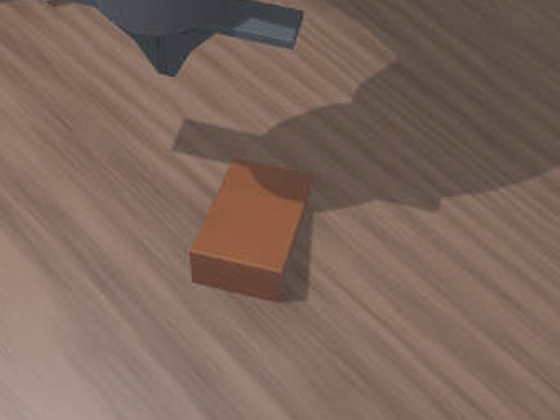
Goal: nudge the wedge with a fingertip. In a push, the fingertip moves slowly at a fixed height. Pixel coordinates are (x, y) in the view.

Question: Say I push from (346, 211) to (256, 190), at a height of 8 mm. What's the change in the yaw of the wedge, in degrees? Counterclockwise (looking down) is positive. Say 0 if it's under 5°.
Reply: 34
